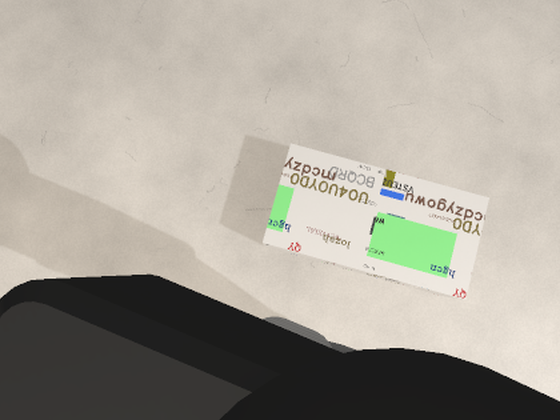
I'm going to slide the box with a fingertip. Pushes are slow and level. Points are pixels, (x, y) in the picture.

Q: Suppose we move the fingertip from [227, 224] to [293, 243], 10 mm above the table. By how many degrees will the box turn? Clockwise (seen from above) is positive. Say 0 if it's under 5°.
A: -9
